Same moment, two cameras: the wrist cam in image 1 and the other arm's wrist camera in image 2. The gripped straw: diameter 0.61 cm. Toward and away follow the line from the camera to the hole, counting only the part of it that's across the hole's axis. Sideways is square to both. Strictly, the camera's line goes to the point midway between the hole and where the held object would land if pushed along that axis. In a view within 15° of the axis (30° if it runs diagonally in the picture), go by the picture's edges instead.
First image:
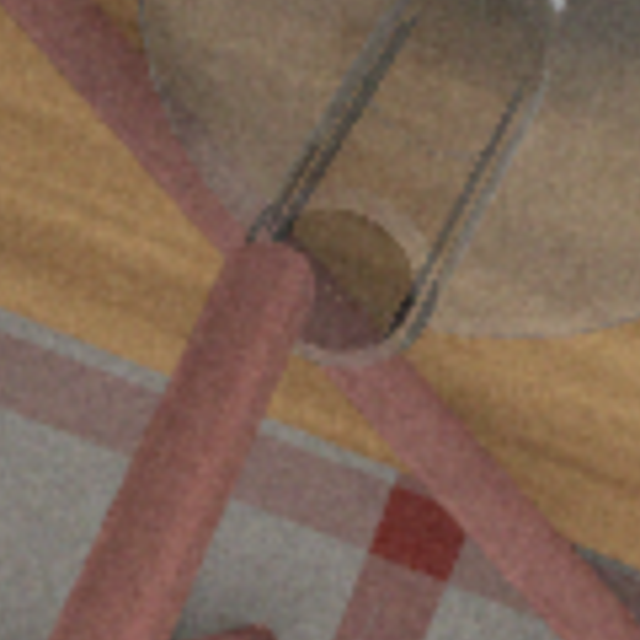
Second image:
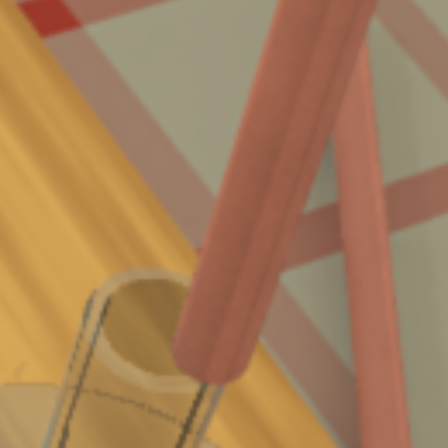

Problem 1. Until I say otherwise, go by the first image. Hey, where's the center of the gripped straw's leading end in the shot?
[267, 284]

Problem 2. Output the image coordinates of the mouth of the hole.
[336, 280]

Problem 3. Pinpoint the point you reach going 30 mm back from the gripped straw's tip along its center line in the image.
[152, 542]

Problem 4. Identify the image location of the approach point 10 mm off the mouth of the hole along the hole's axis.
[293, 358]

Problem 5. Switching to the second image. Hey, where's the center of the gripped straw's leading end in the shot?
[210, 354]

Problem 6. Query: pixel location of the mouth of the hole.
[163, 326]

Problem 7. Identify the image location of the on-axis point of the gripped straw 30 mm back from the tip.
[309, 53]

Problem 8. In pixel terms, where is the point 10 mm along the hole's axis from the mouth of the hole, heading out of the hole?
[194, 241]

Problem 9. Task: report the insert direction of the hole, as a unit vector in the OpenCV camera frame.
[-0.10, 0.56, 0.82]

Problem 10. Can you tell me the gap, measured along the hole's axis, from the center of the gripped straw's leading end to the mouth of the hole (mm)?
0.3 mm

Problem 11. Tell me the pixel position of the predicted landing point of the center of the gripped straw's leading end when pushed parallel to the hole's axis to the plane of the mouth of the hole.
[209, 356]

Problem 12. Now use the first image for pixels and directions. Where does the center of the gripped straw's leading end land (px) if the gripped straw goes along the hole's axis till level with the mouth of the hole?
[268, 282]

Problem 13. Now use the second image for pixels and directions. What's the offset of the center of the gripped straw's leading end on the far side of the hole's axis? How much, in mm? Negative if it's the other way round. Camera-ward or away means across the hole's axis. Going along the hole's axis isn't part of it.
-1.3

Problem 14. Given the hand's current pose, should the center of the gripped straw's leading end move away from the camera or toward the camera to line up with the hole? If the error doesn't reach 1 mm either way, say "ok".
away

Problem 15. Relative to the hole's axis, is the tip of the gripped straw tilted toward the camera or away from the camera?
toward

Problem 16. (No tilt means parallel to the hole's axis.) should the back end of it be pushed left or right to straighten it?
right

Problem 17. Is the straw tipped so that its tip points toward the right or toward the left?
Its tip points toward the right.
